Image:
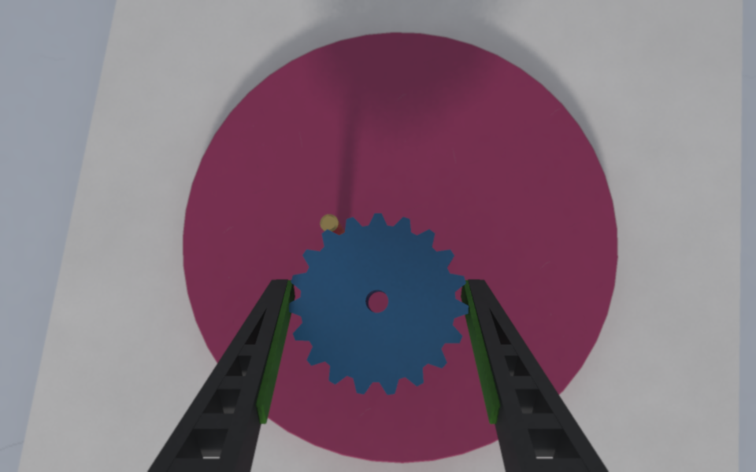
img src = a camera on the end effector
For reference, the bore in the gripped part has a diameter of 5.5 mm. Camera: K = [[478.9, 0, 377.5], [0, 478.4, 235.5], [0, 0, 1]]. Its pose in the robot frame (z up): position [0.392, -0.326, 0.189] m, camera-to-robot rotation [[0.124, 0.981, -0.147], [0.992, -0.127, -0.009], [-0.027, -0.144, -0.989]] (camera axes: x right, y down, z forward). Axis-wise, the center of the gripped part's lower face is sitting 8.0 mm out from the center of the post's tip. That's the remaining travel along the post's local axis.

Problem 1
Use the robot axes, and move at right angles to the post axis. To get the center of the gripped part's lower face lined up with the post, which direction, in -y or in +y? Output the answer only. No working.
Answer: -y
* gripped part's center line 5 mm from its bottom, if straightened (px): x=378, y=302

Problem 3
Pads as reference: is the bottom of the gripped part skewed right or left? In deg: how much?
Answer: right, 4°
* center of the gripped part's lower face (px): x=379, y=302

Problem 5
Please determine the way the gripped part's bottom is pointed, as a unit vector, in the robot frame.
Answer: [0.05, 0.05, -1.00]
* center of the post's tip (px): x=328, y=222

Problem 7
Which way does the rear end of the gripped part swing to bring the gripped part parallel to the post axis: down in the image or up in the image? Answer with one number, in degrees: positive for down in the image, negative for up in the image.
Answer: 2
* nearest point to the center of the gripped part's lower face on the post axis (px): x=325, y=217

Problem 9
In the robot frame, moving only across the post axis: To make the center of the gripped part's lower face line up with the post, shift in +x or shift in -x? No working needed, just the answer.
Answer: -x
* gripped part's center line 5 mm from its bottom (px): x=377, y=301
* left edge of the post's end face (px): x=322, y=222

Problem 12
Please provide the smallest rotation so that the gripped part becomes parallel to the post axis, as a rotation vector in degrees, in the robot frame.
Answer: [-3, 3, 0]

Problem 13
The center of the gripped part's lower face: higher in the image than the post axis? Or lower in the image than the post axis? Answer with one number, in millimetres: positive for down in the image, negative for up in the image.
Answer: 22.4

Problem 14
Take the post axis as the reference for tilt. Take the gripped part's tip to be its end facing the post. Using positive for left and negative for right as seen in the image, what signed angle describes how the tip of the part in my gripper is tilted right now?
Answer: -3°

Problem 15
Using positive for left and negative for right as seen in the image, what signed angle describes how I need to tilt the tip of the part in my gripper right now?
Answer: 3°
